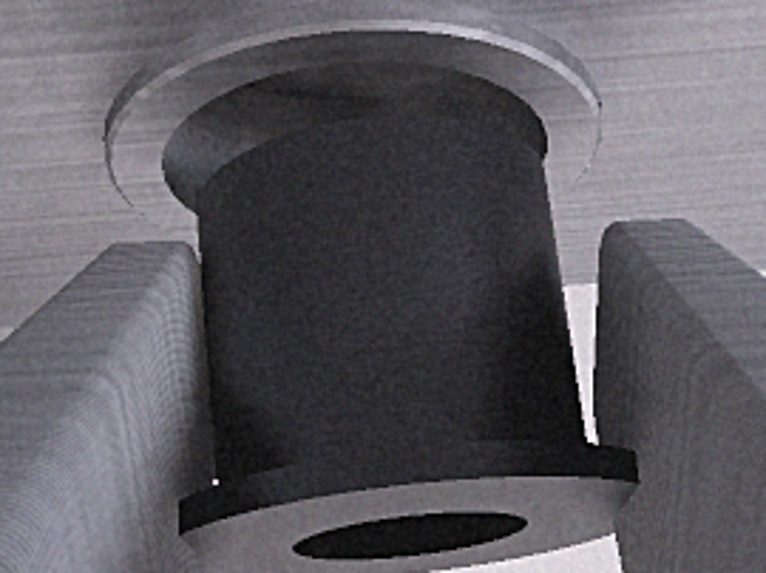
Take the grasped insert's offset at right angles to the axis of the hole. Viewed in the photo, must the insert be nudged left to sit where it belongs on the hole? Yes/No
Yes
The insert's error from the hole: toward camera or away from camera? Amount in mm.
Away from camera, 0.9 mm.
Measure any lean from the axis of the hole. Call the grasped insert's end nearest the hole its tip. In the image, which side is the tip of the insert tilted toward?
Left
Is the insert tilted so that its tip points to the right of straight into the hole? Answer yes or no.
no
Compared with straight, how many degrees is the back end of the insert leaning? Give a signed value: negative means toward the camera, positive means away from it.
+2°
